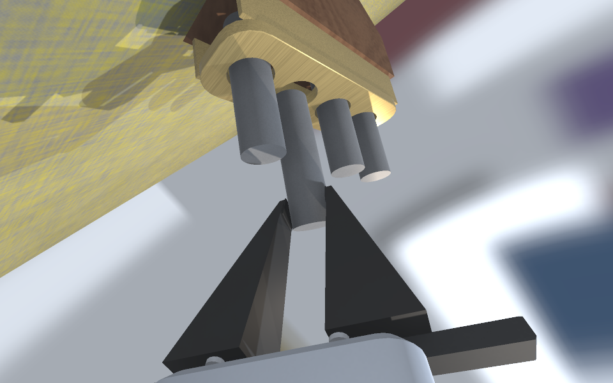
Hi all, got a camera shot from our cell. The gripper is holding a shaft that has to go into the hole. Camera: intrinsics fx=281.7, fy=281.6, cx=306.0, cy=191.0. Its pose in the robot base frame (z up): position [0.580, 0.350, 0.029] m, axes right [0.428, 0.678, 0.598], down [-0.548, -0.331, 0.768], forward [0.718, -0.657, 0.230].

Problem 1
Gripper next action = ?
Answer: Shift the shaft 6.4 mm right. Then slide it straight in.

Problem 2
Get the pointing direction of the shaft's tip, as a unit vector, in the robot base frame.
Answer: [0.64, 0.00, -0.77]

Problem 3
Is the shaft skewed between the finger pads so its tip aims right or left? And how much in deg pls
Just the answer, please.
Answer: right, 2°

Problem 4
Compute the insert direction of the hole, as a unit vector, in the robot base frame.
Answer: [0.64, 0.00, -0.77]

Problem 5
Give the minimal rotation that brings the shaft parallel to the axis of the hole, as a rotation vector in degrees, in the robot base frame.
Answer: [0, 0, 0]
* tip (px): (288, 101)
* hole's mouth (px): (297, 95)
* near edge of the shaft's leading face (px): (285, 89)
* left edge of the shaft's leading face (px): (270, 104)
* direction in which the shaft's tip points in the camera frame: [-0.19, -0.94, 0.28]
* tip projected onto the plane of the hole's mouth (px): (287, 97)
